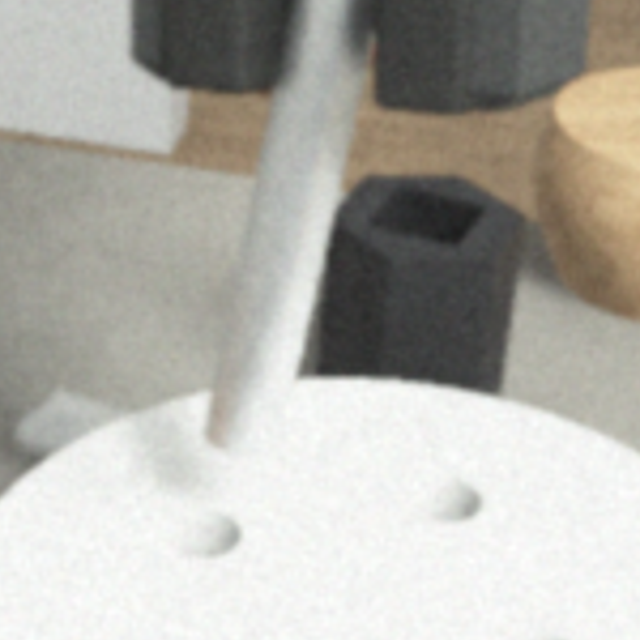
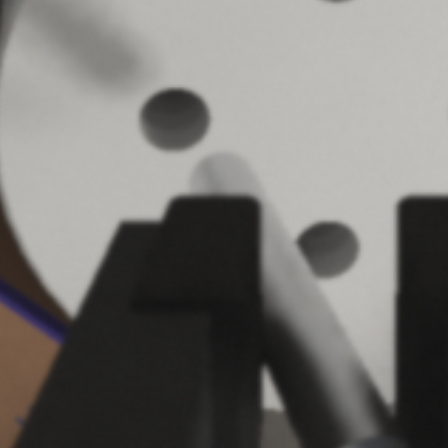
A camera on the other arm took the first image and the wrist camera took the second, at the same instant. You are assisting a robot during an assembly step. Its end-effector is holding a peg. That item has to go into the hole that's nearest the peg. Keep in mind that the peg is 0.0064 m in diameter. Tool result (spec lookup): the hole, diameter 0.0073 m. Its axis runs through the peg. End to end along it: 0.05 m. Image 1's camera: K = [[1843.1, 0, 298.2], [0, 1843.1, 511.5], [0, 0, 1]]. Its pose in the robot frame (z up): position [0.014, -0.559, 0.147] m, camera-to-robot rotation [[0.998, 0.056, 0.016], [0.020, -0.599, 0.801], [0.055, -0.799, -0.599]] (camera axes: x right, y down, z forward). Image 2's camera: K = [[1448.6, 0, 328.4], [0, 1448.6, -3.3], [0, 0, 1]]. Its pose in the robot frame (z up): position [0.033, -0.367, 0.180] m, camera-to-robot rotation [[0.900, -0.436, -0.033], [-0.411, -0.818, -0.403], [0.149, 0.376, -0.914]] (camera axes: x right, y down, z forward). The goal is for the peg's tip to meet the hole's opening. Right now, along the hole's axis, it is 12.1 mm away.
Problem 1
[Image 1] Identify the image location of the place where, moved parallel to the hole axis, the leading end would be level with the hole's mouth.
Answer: [235, 551]
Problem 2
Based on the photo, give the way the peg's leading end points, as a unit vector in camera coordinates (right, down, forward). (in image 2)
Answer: [-0.25, -0.25, 0.93]
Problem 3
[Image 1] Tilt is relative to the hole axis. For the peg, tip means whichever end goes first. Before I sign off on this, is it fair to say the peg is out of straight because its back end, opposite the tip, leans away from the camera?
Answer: Yes
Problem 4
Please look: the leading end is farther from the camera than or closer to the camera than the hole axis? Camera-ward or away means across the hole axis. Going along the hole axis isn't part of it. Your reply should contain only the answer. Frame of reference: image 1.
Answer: Closer
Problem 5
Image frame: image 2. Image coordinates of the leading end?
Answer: [222, 183]
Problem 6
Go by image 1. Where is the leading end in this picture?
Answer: [240, 437]
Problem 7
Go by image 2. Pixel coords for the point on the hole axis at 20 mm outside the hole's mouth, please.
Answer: [186, 222]
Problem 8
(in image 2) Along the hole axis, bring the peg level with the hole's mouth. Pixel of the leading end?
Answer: [212, 124]
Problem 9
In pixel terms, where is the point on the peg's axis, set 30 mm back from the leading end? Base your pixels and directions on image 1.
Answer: [316, 98]
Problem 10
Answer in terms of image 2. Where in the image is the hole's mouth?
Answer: [174, 120]
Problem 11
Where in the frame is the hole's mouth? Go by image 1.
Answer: [201, 533]
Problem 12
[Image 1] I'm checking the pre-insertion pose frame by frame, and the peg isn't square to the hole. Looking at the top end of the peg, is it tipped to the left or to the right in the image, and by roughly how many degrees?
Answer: To the right, about 9°
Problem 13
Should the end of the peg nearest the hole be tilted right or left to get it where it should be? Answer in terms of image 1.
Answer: right
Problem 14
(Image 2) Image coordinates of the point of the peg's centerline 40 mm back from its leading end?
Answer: [329, 398]
